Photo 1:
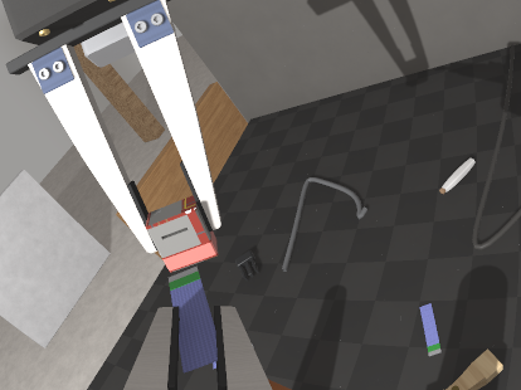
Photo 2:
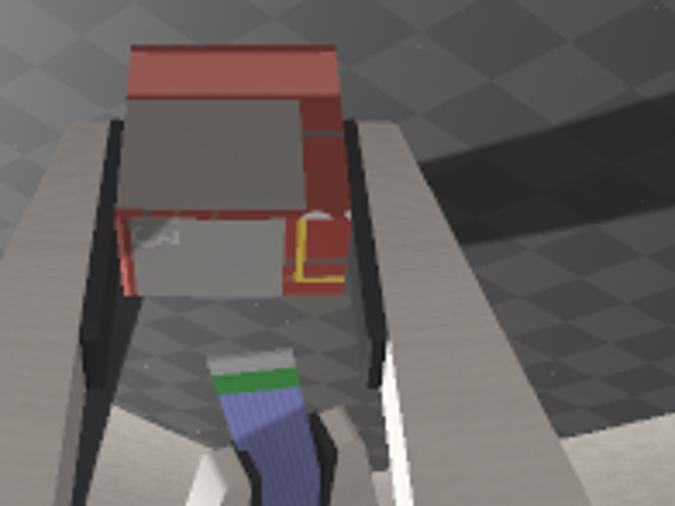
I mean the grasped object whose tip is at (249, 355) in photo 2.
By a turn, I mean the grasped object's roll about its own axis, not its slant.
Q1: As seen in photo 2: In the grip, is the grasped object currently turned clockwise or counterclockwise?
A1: clockwise
